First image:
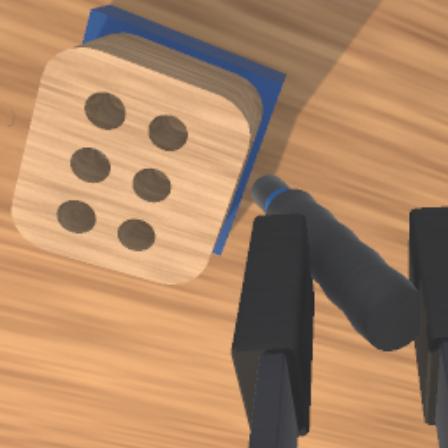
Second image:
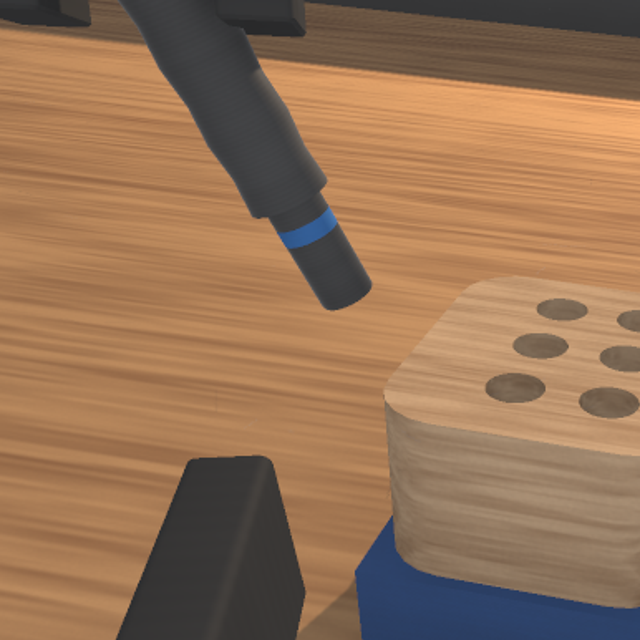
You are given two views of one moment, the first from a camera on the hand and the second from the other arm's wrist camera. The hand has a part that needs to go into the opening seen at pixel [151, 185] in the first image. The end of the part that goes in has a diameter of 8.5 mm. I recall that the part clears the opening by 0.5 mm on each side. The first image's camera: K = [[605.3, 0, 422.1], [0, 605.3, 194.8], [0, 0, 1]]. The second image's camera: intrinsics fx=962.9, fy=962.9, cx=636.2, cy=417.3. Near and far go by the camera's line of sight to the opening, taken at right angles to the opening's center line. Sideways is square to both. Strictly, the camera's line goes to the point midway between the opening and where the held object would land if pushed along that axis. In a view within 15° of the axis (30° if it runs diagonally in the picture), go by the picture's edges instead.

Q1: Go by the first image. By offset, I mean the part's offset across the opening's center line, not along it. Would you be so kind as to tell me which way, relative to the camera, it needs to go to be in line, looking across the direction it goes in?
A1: Away from the camera

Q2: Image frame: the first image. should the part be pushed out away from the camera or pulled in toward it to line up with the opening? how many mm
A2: pushed out away from the camera, 18 mm

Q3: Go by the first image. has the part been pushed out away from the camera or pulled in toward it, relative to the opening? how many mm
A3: pulled in toward the camera, 18 mm

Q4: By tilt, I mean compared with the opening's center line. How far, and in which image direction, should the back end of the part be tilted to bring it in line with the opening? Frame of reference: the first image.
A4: 19.7° to the left

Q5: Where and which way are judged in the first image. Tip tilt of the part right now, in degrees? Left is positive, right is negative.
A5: +19.7°

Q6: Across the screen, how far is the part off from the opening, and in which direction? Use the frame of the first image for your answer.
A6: 25 mm to the right

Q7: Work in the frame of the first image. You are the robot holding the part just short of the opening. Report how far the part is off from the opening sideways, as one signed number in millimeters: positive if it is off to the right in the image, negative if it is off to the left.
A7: +25 mm
